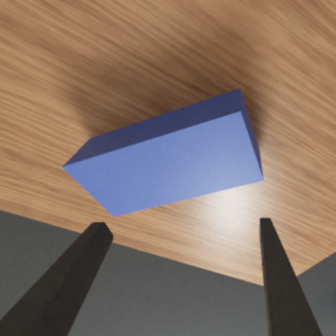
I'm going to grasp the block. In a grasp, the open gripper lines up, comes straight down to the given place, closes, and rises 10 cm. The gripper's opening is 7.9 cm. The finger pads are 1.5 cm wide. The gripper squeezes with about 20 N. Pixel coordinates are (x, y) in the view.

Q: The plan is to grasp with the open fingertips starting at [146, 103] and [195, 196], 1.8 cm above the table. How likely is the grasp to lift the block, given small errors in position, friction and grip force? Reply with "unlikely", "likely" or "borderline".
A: likely
